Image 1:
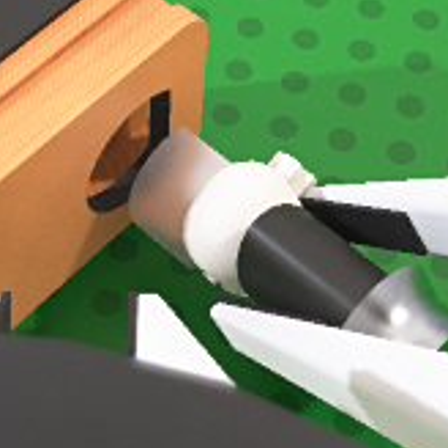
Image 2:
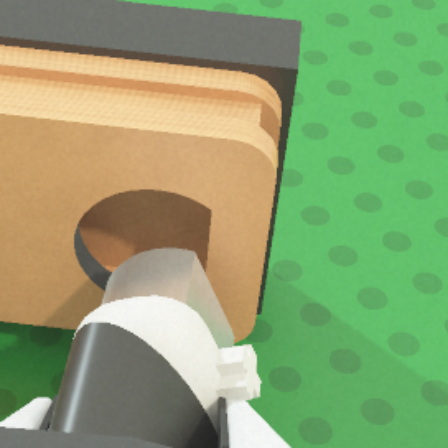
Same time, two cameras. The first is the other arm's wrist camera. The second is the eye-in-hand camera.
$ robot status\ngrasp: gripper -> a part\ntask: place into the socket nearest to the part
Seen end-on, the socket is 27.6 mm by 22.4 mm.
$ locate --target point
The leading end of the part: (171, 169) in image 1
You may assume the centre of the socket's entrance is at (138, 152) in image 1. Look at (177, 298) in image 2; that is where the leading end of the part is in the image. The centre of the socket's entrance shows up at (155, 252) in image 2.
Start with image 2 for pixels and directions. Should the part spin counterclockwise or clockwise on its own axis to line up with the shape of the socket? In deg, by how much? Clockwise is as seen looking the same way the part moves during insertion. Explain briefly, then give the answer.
Across its tip, its midline runs from (128, 307) to (228, 290)
Matched to the socket, that would run from (124, 291) to (230, 305)
So it's rolled about 24° counterclockwise
So: clockwise, 24°

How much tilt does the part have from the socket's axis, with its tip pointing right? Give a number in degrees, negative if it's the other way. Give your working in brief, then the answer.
Tip at (177, 298)
20 mm back along its center line: (160, 389)
If it were straight, that would be at (163, 391)
The difference has a component of 3.9 px left
At about 6.43 px/mm, that's 3.9 / 6.43 = 0.6 mm
Its tail end leans asin(0.6 / 20) = 2° that way, so its tip points right
So: 2

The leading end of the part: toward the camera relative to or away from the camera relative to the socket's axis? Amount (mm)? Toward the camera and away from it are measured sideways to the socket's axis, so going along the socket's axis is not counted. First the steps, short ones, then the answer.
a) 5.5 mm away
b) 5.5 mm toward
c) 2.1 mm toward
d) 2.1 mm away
Image 2: tip at (177, 298), socket at (155, 252)
Image 1: tip at (171, 169), socket at (138, 152)
Let g be the gap along the axis, d the offset away from image 2's camera, and s the offset to the right in image 2
s ≈ 4.8 mm
In image 2 it looks 7.0 mm out along the axis: 0.71 g + 0.71 d - 0.01 s = 7.0
In image 1 it looks 6.9 mm out along the axis: 0.92 g + 0.33 d + 0.21 s = 6.9
Solving: g = 4.4 mm, d = 5.5 mm
So: a
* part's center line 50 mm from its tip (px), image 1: (378, 335)
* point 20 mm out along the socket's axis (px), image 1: (219, 215)
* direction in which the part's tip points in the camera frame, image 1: [-0.71, -0.58, 0.39]
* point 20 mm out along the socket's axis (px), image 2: (140, 342)
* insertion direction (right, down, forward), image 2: [0.10, -0.74, 0.66]
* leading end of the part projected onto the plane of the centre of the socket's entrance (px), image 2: (180, 279)
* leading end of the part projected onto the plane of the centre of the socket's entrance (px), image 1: (153, 156)

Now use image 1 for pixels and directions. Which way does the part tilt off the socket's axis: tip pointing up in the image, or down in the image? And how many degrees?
up, 1°

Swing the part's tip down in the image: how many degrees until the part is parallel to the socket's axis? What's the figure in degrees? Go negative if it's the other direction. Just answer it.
1

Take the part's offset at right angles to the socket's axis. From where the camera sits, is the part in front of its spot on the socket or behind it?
behind
